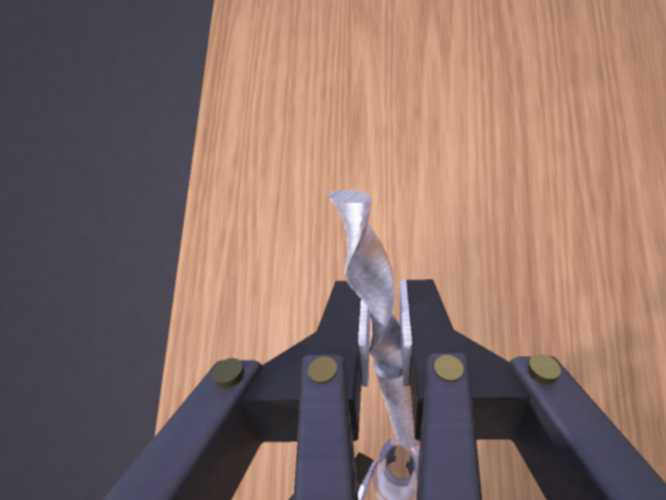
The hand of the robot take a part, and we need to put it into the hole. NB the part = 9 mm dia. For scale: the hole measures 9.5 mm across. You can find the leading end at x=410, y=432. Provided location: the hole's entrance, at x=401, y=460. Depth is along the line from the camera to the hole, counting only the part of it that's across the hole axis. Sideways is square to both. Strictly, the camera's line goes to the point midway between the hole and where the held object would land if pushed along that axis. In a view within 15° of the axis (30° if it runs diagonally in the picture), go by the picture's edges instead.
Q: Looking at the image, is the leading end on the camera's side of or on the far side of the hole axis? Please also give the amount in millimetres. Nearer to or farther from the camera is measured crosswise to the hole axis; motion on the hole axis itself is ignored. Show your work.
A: Leading end at x=410, y=432, hole at x=401, y=460
Gap along the axis ≈ 14.2 mm
Pushed straight in, it lands at x=406, y=448
Its miss has a component of 12.3 px away from the camera
Scale that way ≈ 3.42 px/mm
Offset = 12.3 / 3.42 = 3.6 mm
Answer: 3.6 mm to the far side
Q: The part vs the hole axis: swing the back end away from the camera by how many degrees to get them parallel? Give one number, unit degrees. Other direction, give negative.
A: -2
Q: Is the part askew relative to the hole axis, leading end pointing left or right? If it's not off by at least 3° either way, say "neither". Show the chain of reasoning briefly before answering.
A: Leading end at x=410, y=432
50 mm back along its center line: x=380, y=317
If it were straight, that would be at x=437, y=340
The difference has a component of 61.8 px left
At about 4.95 px/mm, that's 61.8 / 4.95 = 12.5 mm
Its back end leans asin(12.5 / 50) = 14° that way, so its leading end points right
Answer: right
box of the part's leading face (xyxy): [398, 420, 422, 445]
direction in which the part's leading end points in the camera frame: [0.18, 0.80, 0.57]
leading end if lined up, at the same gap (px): x=405, y=444
